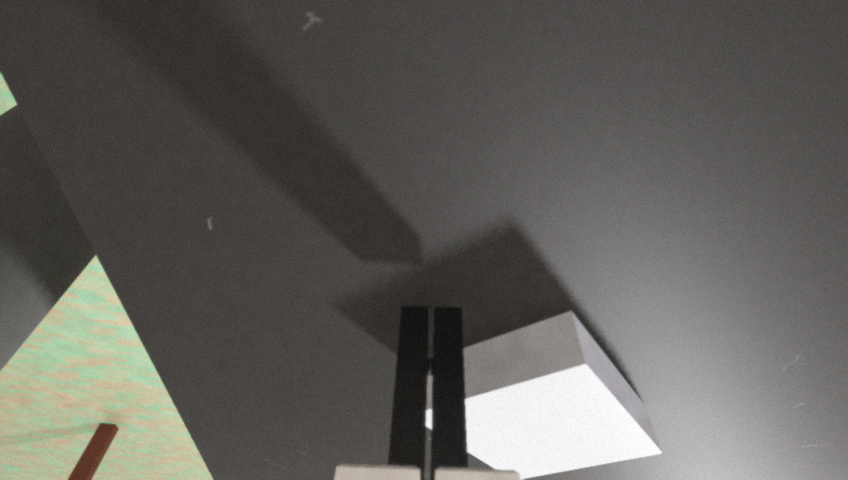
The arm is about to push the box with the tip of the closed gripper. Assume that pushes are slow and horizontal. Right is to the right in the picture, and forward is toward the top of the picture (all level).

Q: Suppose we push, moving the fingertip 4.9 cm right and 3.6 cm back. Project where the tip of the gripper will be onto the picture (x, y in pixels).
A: (559, 376)

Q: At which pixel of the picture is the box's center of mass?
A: (537, 410)

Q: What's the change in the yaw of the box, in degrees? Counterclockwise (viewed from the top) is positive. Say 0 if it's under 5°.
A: -22
